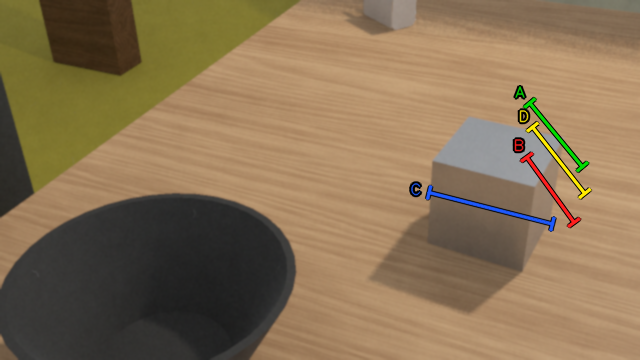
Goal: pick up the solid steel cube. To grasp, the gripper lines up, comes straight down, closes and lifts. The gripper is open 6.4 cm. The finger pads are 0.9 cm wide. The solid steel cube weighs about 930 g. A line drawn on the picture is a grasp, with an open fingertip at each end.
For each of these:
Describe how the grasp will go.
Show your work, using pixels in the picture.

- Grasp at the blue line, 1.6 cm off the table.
Open fingertips: (429, 192) and (552, 223)
Way in: clear.
The fingers overlap it by 3.4 cm from their tips.
Width at the pads: 4.9 cm
Once gripped, the pads press on it head-on.
Weight: about 930 g
Center of mass: (494, 191), 0.3 cm horizontally from the middle of where it's gripped
The pads can hold that.
Answer: It's held firmly, and lifts cleanly.
